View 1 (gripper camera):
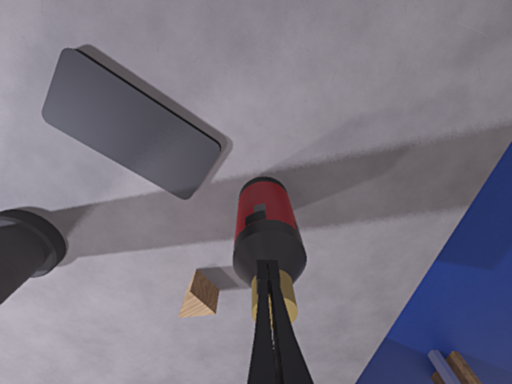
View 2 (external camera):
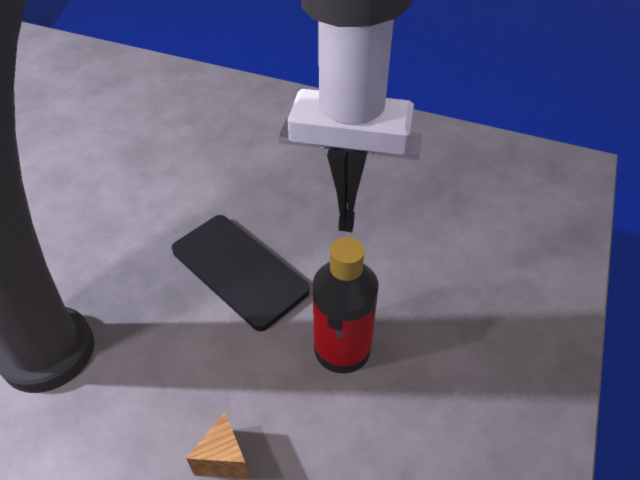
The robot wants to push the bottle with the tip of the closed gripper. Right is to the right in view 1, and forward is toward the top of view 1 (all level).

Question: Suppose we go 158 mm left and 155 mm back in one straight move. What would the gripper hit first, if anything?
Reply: Nothing
